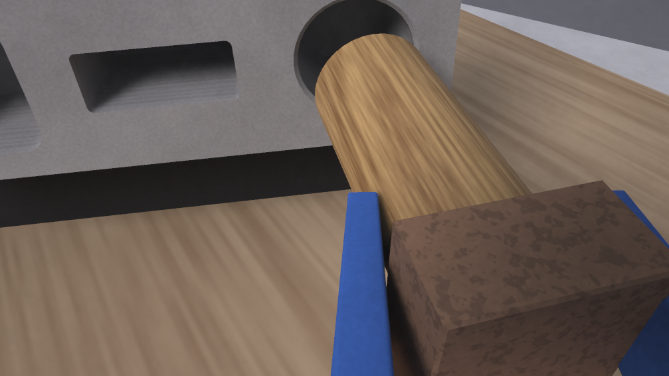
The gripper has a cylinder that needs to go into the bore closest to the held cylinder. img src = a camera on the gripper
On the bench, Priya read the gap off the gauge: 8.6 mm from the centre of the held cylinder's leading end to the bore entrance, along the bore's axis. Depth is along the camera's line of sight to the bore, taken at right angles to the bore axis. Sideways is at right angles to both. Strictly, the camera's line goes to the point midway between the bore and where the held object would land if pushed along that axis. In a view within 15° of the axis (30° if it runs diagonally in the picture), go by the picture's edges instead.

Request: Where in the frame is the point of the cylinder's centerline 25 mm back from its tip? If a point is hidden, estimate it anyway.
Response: (404, 143)
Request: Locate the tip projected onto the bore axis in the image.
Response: (362, 74)
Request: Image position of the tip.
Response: (368, 84)
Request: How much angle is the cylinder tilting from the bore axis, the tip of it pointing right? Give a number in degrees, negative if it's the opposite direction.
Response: -6
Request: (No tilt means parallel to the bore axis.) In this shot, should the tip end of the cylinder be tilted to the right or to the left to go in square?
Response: It should be tilted to the right.
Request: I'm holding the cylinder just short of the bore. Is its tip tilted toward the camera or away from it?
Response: Toward the camera.
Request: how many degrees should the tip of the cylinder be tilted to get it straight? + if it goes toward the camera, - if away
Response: -6°
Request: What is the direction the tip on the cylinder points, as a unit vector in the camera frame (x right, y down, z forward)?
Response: [-0.25, -0.65, 0.71]
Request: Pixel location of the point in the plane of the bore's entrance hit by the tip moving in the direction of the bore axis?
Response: (362, 68)
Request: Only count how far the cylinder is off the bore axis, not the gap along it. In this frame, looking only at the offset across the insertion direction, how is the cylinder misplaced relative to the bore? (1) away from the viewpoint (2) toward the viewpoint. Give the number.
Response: 1
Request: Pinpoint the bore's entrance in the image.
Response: (356, 59)
